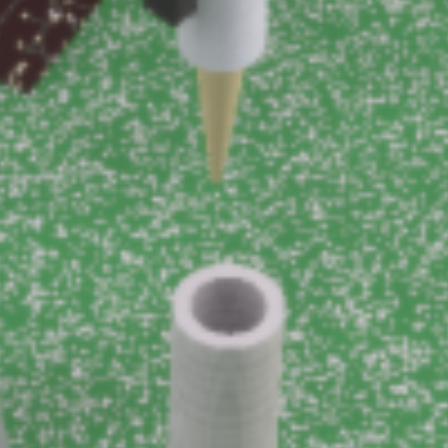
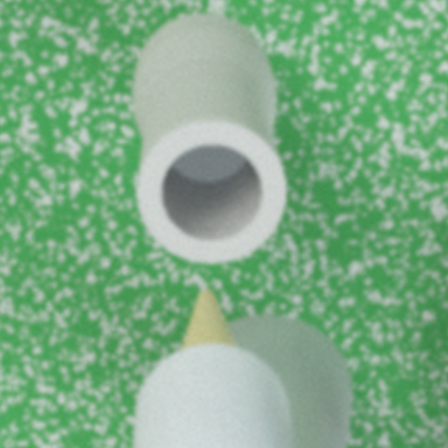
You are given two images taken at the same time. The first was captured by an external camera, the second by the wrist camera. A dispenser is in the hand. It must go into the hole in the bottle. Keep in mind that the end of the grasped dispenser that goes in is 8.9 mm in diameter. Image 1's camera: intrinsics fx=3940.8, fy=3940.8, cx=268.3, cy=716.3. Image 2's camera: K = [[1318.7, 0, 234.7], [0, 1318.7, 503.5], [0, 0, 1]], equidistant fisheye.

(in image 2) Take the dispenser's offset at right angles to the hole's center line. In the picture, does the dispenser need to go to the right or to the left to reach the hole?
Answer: It needs to go to the right.
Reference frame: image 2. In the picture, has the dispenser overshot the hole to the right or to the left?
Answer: It has overshot to the left.
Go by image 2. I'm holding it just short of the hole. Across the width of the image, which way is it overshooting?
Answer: To the left.
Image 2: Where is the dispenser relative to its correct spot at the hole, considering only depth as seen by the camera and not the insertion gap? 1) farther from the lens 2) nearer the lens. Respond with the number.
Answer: 1
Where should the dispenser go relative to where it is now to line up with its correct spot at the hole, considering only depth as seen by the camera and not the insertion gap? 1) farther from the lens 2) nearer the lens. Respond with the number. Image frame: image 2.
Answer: 2
